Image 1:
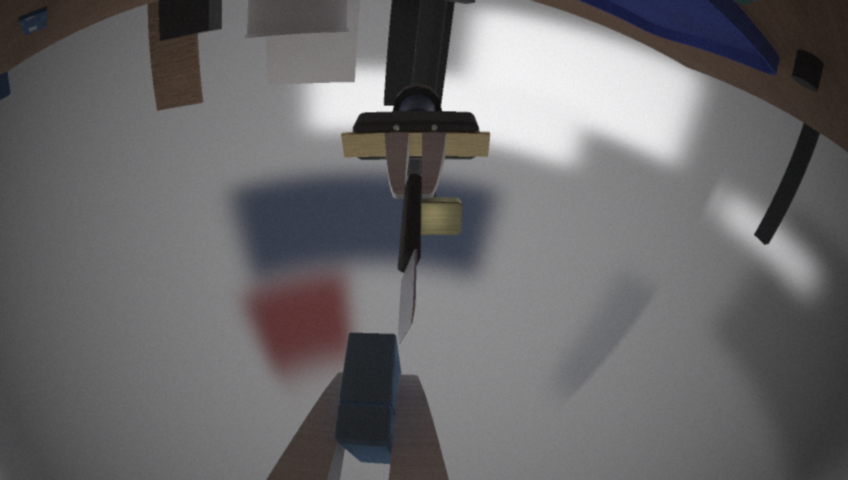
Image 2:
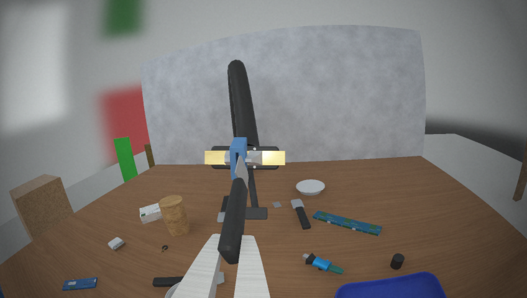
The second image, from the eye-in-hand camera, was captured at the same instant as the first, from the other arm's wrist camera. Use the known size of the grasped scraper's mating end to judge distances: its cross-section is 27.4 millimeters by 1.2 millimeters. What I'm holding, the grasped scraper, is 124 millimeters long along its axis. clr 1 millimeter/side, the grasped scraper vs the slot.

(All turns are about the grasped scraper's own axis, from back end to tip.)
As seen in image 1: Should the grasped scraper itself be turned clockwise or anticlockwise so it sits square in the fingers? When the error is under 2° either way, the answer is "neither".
Anticlockwise
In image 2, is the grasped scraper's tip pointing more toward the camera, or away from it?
Away
